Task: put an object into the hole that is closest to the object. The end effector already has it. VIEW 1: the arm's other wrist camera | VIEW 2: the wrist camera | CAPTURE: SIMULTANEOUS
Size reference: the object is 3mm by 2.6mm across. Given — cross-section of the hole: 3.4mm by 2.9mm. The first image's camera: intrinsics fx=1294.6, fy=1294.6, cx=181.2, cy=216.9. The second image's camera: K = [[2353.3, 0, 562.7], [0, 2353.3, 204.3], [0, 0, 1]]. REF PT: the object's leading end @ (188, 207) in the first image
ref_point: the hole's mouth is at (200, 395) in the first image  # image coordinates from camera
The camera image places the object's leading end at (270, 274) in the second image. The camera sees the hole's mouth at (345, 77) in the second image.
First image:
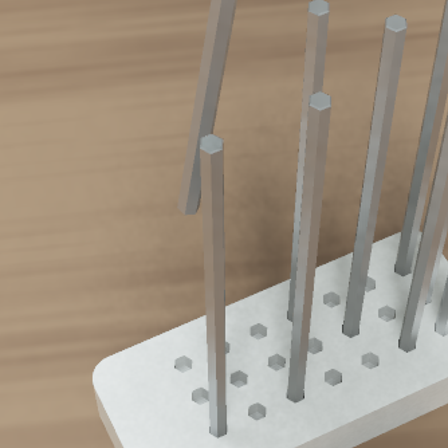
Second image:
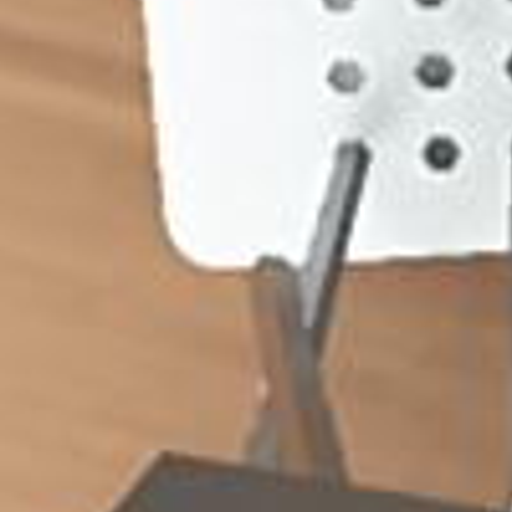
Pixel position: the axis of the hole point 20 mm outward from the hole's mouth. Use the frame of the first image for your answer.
(197, 336)
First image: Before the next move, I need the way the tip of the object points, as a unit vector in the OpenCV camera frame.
[-0.11, 0.63, 0.77]
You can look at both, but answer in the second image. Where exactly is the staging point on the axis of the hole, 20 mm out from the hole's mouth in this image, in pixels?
(326, 135)
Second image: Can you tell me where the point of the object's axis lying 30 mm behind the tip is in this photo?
(310, 450)
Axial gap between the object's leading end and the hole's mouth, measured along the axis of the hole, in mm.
54.8 mm
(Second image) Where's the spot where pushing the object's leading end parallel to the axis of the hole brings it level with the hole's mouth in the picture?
(340, 76)
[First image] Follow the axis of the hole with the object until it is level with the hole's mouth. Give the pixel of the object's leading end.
(197, 396)
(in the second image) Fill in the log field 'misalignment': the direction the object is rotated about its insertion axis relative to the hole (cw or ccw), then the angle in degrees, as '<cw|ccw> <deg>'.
cw 14.6
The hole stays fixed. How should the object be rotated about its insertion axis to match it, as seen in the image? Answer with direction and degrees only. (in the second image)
counterclockwise 14.6 degrees
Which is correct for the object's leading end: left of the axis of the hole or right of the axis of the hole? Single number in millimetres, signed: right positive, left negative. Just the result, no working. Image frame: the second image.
-0.5
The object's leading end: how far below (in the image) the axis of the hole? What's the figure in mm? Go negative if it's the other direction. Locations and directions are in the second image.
-0.1
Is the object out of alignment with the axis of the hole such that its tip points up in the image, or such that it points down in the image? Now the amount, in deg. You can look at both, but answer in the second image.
Down, 1.2°
